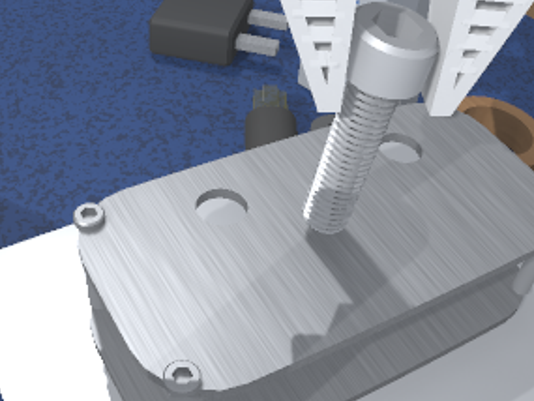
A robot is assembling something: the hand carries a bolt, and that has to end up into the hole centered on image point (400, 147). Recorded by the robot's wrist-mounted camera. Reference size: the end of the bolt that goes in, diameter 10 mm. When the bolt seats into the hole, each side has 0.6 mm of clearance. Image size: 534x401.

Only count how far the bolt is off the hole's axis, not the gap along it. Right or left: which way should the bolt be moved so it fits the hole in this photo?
right

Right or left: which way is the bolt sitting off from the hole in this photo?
left

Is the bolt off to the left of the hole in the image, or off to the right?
It's off to the left.

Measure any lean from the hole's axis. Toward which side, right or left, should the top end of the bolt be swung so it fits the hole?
left

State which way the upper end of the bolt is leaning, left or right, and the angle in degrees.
Right, 6.5 degrees

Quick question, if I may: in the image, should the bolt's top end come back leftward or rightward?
It should come back 6.5° leftward.

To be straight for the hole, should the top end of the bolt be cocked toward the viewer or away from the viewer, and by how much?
Away from the viewer, 2.7°

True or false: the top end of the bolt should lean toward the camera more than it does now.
False

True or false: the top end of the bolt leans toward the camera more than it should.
True

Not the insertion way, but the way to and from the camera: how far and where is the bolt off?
34 mm too close to the camera

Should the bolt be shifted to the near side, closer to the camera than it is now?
No
